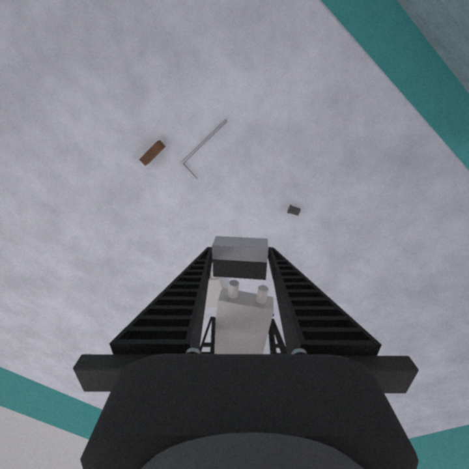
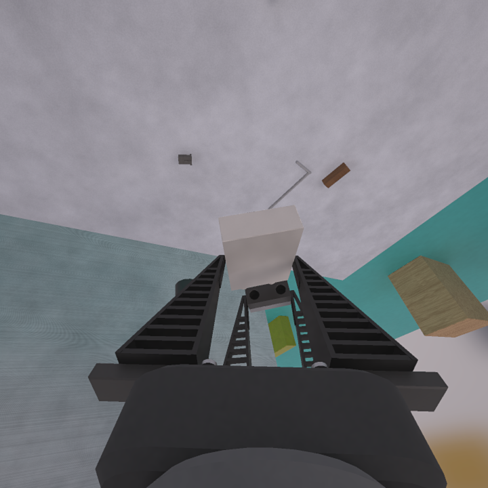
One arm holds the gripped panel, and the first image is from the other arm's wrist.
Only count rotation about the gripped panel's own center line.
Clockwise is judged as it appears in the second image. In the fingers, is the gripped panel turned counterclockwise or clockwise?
Counterclockwise
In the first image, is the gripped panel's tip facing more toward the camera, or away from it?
Toward
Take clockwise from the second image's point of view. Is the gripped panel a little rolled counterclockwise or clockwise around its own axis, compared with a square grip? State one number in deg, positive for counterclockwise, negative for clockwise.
12
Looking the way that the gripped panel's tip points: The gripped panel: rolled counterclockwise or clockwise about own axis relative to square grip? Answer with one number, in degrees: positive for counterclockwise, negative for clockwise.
12
